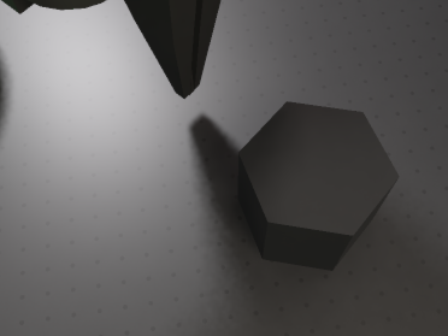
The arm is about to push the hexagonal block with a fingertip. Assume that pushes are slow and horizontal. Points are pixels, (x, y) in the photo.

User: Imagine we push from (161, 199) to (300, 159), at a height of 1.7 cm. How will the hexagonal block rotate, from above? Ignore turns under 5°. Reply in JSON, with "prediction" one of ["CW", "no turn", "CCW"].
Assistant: {"prediction": "CW"}
